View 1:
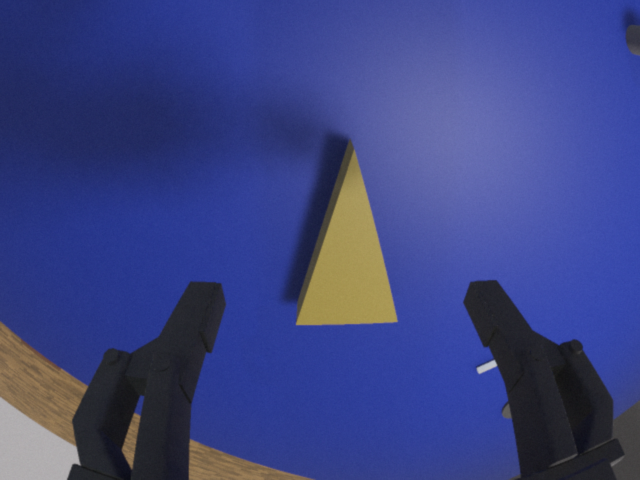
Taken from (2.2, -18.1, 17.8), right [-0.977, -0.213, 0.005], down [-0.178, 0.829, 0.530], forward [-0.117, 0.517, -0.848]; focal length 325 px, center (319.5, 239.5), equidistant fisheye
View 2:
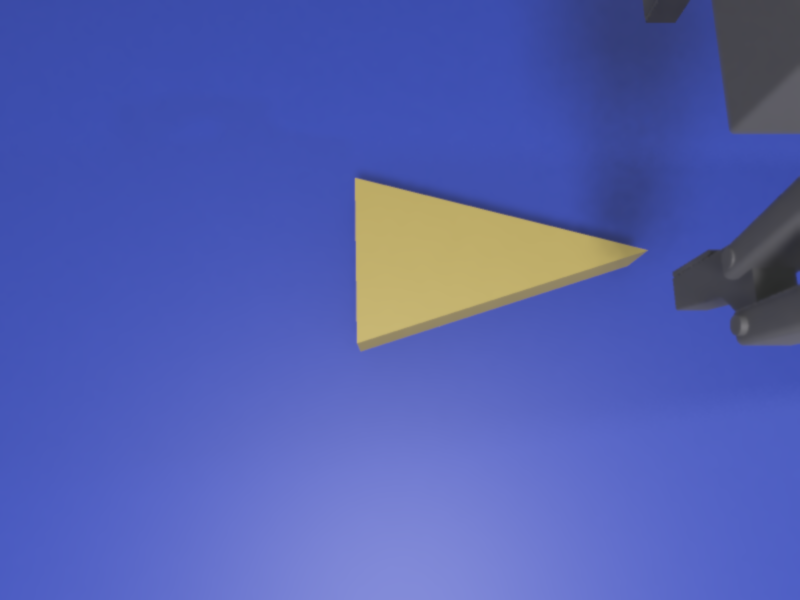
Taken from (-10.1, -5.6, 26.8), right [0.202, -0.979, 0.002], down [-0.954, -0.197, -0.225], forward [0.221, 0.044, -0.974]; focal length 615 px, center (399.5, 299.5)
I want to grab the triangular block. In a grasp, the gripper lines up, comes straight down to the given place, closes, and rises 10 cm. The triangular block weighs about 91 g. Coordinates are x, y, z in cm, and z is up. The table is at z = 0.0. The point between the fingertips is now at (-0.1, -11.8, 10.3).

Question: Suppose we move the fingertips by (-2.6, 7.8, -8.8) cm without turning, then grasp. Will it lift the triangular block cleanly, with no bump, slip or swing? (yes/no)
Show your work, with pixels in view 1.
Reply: Open fingertips: (287, 297) and (402, 297)
Their height above the table: 1.5 cm
Way in: clear.
The fingers overlap it by 0.9 cm from their tips.
Width at the pads: 6.3 cm
Once gripped, the pads press on it about 15° from head-on.
Weight: about 91 g
Center of mass: (348, 267), 2.4 cm horizontally from the middle of where it's gripped
The pads can hold that.
Answer: yes

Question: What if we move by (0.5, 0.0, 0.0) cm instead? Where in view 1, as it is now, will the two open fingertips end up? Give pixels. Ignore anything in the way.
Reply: (208, 290) and (453, 290)

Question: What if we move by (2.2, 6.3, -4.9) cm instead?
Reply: (203, 310) and (345, 313)

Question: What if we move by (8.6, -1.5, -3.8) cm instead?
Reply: (70, 171) and (231, 157)

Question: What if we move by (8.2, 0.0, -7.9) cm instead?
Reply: (122, 169) and (255, 161)
